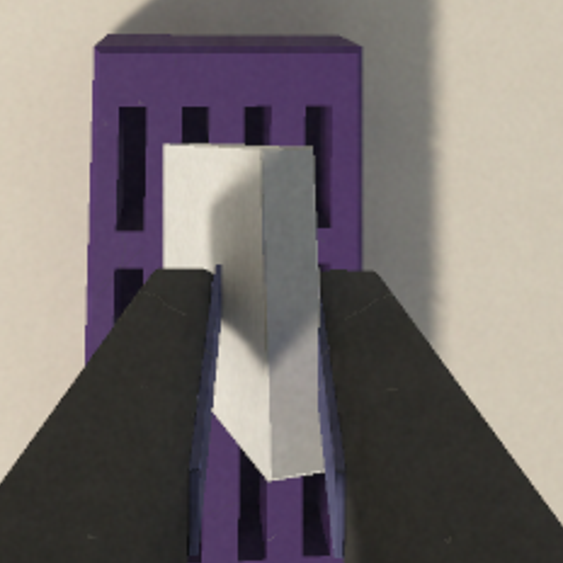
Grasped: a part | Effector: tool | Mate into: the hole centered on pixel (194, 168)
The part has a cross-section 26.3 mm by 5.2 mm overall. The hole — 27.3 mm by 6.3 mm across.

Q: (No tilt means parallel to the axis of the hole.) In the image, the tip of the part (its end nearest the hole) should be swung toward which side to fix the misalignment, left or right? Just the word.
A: right

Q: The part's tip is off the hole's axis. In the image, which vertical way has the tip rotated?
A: Down

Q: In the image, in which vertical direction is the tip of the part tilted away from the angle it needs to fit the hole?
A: Down

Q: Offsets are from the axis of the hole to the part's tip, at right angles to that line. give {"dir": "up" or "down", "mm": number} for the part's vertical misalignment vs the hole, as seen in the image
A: {"dir": "up", "mm": 7}

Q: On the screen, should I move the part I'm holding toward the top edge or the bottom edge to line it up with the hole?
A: bottom

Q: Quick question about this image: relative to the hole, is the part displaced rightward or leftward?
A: It's displaced leftward.
